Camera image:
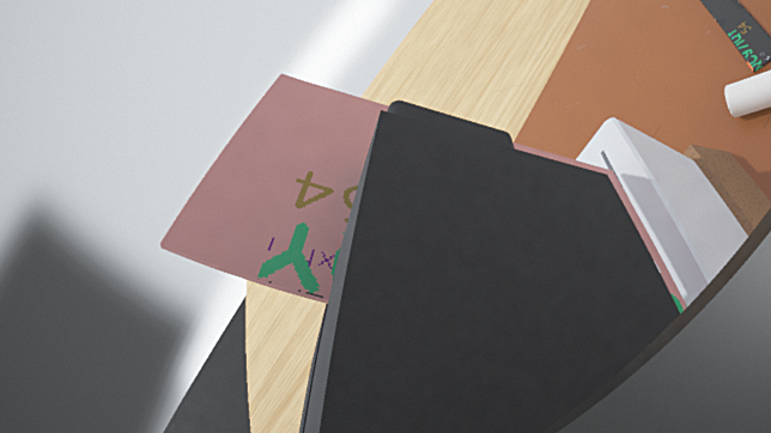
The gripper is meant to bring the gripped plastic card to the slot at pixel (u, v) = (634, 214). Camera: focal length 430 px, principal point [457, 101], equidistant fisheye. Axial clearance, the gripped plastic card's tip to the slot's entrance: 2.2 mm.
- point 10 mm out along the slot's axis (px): [605, 203]
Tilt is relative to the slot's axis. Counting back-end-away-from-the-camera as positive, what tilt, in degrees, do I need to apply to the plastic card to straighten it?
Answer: -4 degrees
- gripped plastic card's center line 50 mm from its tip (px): [430, 194]
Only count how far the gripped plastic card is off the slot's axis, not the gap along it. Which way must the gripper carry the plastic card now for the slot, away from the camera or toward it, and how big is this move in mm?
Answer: Away from the camera, 11 mm.
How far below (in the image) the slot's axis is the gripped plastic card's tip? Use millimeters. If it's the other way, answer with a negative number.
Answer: 5
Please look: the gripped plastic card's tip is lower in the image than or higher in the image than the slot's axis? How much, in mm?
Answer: lower, 5 mm
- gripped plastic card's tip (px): [652, 242]
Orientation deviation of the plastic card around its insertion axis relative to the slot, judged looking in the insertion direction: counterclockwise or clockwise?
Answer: counterclockwise
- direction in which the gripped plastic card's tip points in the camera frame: [0.94, 0.29, 0.19]
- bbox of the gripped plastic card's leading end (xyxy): [613, 173, 701, 337]
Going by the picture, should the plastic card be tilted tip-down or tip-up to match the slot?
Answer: tip-down
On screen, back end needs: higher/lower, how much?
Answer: Higher, 7°
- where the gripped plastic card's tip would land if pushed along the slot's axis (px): [658, 244]
